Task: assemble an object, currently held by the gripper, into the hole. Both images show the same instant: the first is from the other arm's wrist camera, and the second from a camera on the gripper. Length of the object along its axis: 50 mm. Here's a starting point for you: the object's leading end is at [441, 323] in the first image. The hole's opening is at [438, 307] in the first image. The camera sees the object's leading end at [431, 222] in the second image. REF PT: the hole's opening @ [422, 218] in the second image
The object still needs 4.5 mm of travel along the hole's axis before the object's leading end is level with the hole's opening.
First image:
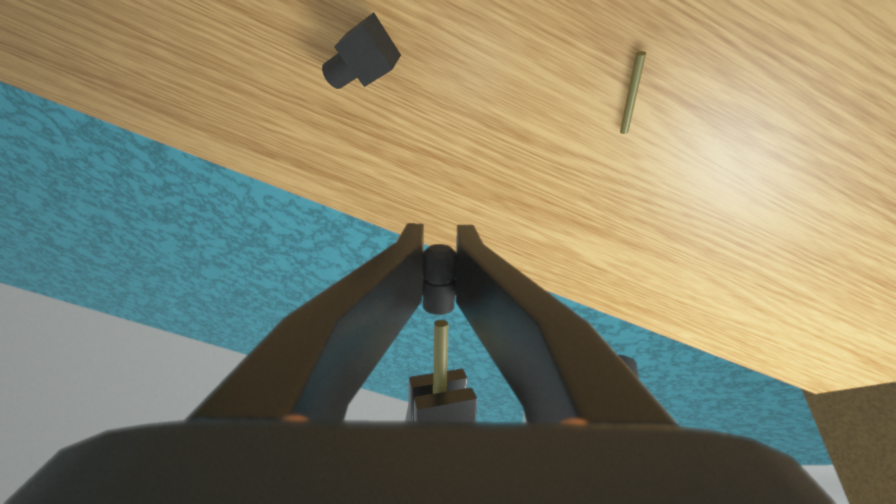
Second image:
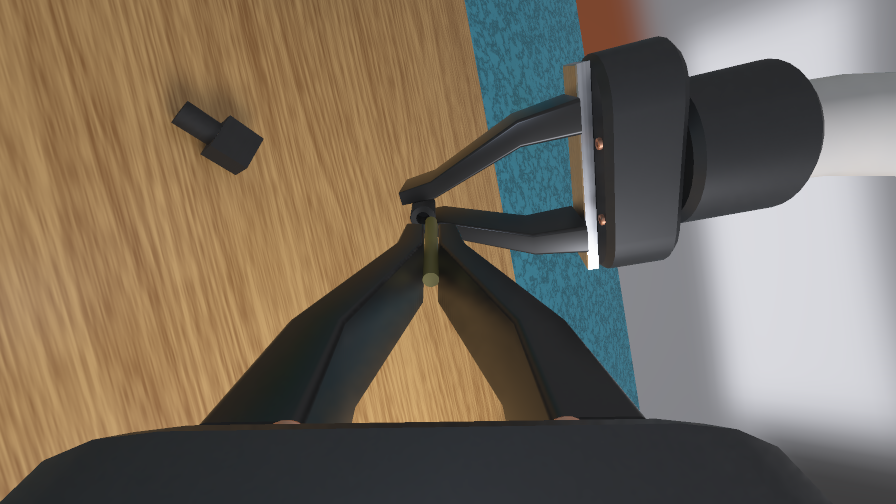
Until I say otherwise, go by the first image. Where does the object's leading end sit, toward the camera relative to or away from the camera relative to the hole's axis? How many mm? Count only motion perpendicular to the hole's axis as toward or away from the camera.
toward, 3.7 mm
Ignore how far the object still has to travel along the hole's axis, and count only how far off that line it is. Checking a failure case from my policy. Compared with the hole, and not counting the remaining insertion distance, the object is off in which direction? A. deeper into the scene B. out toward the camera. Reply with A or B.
B
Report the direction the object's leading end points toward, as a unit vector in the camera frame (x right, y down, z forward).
[0.02, -0.94, -0.34]
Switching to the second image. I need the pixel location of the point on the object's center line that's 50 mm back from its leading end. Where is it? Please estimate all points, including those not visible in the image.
[430, 279]
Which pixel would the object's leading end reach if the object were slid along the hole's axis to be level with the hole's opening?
[431, 218]
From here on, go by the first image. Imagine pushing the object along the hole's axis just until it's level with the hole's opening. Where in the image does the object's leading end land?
[441, 312]
